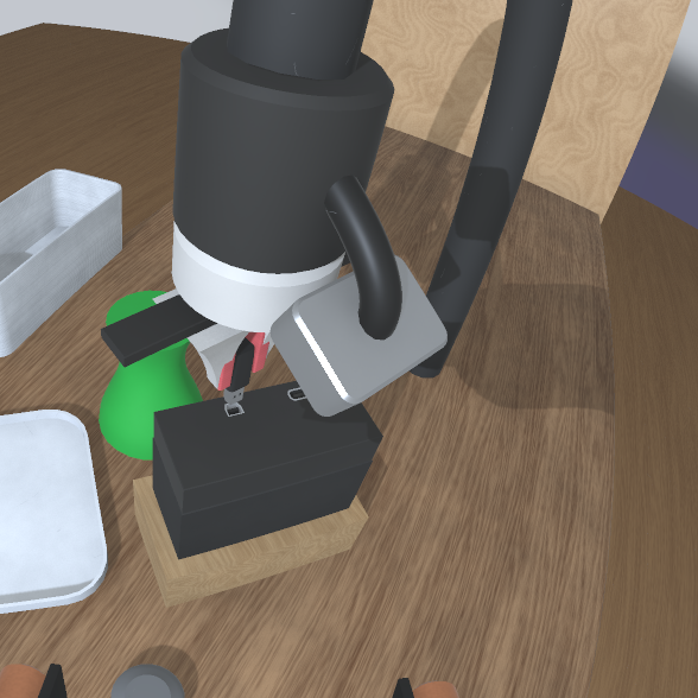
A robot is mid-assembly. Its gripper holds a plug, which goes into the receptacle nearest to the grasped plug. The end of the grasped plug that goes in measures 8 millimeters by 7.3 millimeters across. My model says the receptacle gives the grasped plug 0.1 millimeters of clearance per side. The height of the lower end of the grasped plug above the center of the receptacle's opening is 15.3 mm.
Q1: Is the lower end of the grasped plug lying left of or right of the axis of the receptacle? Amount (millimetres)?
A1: Left, 1.8 mm

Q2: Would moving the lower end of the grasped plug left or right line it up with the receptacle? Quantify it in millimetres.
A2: Right, 1.8 mm

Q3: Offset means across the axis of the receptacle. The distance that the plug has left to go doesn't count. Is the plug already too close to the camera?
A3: Yes

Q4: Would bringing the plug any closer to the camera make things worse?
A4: Yes
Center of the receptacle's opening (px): [233, 408]
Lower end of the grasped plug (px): [231, 398]
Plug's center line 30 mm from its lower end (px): [238, 356]
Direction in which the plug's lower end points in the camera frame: [-0.07, 0.68, 0.73]
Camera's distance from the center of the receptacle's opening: 31.9 cm
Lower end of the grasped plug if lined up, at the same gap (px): [236, 390]
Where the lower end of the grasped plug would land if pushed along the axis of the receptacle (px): [228, 417]
